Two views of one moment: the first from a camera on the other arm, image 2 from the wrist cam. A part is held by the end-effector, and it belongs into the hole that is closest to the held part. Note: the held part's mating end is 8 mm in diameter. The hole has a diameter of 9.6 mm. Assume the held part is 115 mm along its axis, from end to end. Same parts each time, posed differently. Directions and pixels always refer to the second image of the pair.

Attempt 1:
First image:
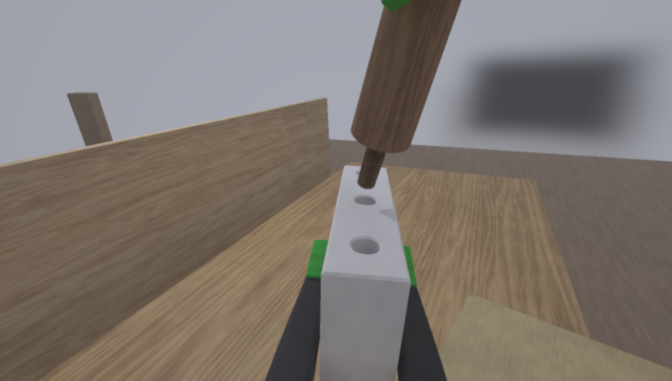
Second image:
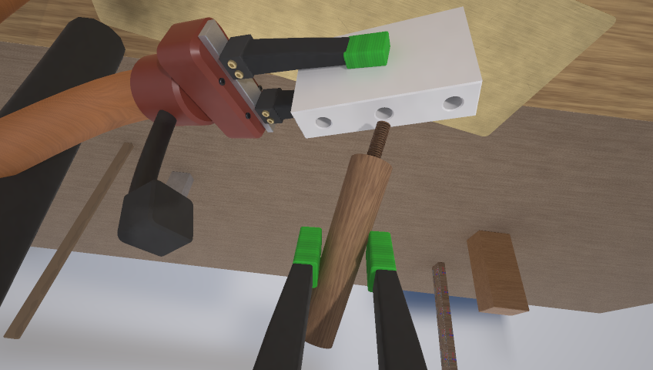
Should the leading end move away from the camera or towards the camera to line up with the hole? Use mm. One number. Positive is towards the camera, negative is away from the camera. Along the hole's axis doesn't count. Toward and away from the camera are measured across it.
-0.4
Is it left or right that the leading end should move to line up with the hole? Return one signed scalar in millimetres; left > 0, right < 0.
-0.2
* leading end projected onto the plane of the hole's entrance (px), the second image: (383, 113)

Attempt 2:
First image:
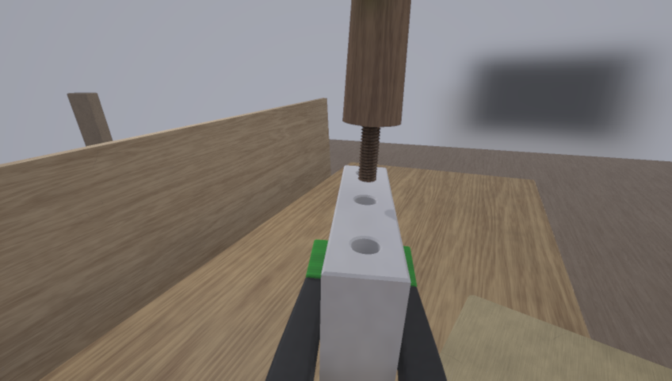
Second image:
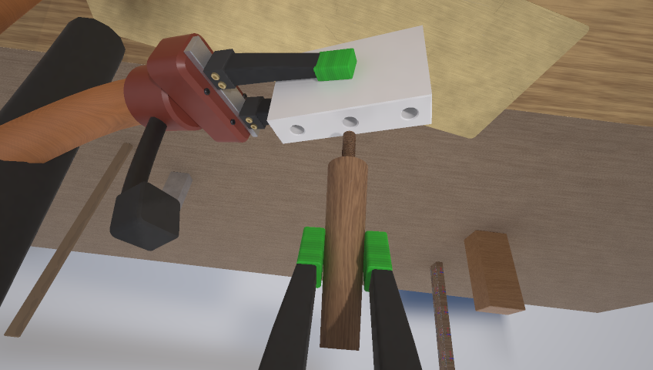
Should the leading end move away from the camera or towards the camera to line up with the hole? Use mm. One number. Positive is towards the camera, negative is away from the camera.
0.0
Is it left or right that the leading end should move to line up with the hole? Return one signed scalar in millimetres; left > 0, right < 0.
0.0
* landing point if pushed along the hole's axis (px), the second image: (350, 122)

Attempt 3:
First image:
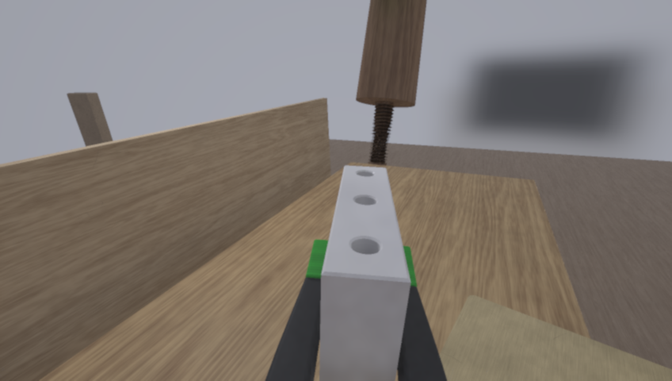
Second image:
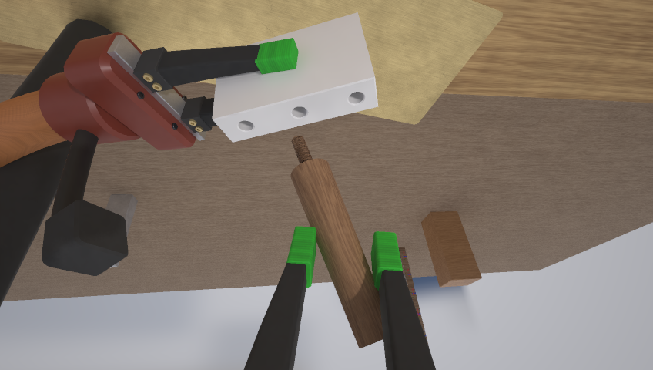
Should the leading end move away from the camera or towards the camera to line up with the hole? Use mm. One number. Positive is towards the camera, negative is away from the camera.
4.2
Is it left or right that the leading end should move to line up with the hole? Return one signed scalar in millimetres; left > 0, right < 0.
-2.4
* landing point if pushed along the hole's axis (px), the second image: (295, 117)
